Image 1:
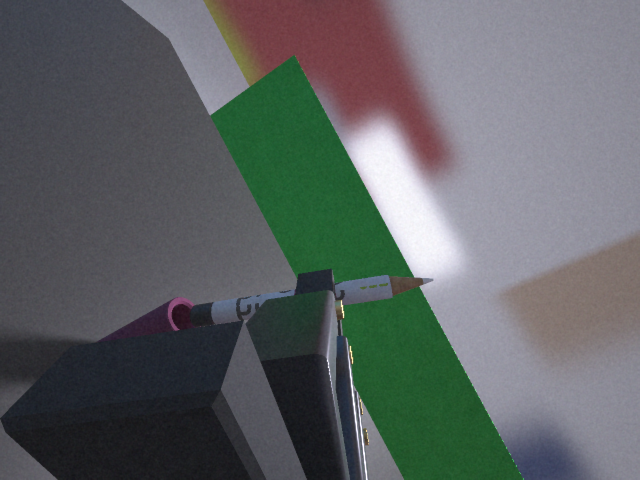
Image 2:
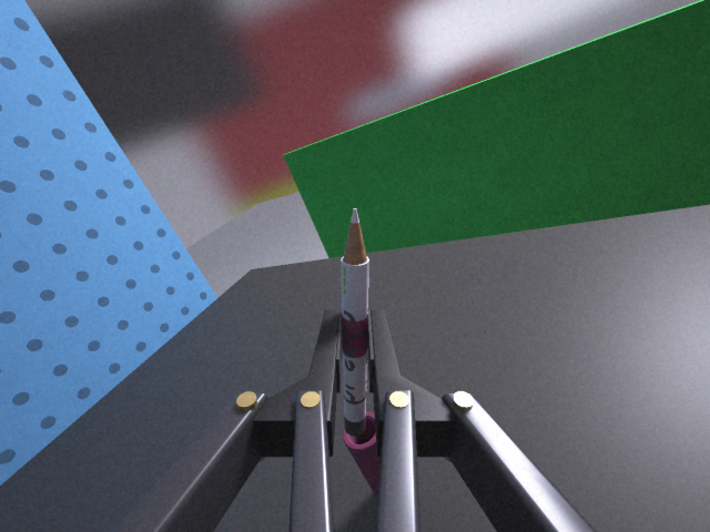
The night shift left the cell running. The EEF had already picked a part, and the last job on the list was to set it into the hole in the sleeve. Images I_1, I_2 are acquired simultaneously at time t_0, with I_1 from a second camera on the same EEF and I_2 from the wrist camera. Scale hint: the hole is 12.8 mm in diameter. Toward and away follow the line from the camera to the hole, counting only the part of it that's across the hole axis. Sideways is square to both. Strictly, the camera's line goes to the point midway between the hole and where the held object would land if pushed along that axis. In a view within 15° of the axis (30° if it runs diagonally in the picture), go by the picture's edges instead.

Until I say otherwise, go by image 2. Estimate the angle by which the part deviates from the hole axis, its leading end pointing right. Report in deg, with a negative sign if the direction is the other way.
-18
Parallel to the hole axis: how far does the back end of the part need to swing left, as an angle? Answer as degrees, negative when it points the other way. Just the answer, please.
18
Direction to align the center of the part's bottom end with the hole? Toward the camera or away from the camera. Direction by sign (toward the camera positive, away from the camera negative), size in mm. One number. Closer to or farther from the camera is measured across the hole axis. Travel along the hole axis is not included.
-4
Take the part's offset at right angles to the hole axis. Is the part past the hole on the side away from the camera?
No
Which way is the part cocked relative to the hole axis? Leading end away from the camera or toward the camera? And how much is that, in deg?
Away, 9 deg
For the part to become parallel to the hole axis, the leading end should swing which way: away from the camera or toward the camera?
Toward
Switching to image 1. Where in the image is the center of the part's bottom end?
(194,316)
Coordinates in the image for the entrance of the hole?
(185,316)
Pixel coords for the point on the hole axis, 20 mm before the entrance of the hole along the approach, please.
(221,297)
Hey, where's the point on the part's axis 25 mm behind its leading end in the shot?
(252,307)
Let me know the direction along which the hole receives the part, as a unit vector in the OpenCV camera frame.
[-0.86, 0.46, 0.23]
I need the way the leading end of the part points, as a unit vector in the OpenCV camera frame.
[-0.98, 0.17, 0.08]
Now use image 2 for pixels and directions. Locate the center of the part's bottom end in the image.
(354,428)
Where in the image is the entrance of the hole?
(361,429)
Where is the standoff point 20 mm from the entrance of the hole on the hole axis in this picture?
(345,399)
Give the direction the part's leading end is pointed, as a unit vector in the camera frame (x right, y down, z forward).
[0.00, 0.89, 0.45]
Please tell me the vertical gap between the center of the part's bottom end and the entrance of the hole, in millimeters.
8 mm
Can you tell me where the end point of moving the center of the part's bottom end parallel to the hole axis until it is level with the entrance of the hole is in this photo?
(361,439)
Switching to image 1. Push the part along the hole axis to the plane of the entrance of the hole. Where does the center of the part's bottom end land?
(180,323)
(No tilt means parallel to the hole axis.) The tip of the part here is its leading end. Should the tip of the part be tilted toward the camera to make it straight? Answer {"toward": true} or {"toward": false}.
{"toward": false}
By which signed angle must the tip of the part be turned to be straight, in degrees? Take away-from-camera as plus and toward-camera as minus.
+8°
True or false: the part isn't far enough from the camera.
True
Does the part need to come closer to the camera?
No.
